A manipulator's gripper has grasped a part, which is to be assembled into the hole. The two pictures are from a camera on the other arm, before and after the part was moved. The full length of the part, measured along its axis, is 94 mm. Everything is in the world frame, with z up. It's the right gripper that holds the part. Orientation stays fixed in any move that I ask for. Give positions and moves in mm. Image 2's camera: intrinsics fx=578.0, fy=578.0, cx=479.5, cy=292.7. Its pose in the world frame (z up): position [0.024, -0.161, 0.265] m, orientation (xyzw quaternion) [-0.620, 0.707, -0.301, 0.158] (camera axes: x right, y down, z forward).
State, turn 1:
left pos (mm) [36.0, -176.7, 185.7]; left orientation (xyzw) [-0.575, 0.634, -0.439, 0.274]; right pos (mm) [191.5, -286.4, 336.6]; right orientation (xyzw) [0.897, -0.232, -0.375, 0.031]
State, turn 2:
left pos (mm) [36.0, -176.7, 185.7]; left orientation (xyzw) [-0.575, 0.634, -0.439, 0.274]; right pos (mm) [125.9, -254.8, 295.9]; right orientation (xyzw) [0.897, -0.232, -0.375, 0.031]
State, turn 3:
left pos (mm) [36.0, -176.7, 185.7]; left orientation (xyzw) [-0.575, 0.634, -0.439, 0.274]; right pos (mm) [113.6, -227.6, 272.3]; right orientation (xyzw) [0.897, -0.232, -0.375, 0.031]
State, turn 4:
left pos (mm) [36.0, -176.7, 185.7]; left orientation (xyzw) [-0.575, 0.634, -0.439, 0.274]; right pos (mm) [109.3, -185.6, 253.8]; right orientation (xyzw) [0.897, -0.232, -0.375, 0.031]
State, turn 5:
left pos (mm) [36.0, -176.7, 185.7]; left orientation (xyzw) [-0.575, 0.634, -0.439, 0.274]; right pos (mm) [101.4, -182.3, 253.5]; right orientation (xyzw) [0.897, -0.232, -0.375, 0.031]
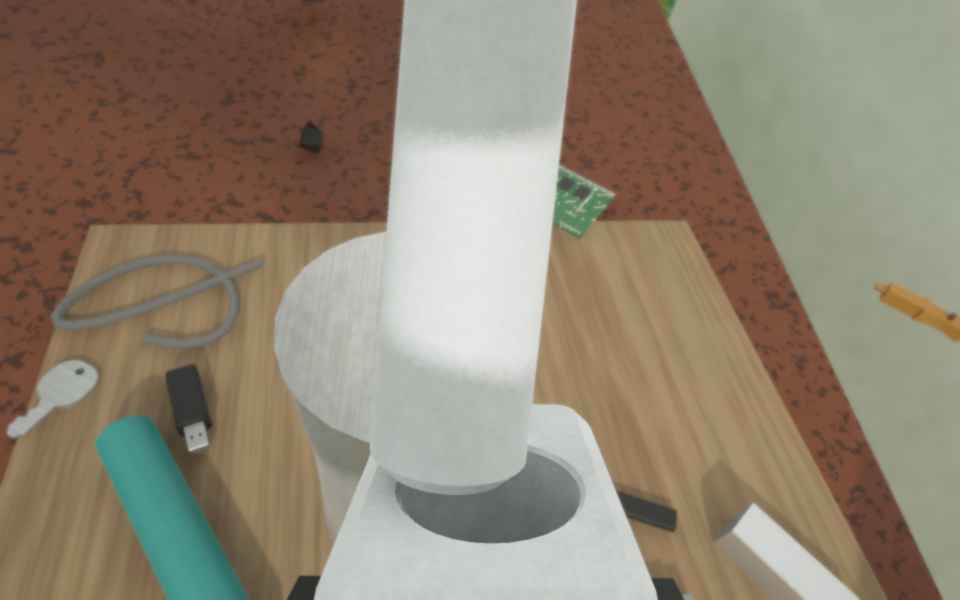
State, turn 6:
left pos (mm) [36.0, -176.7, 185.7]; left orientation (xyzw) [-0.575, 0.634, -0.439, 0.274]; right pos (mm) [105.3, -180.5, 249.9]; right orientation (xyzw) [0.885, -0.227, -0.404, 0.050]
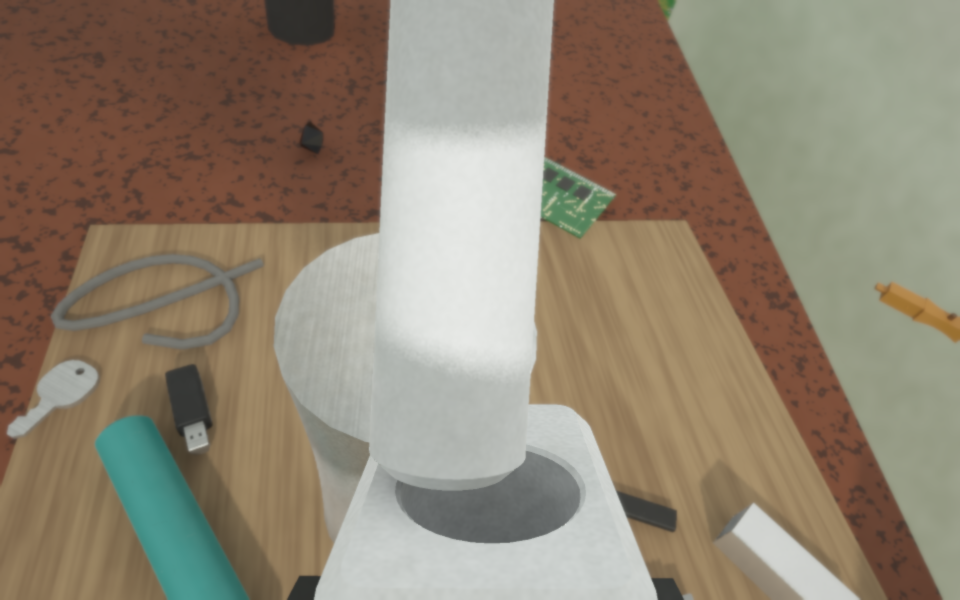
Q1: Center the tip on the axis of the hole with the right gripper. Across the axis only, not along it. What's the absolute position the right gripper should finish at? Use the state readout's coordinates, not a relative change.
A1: [103.2, -185.1, 251.6]
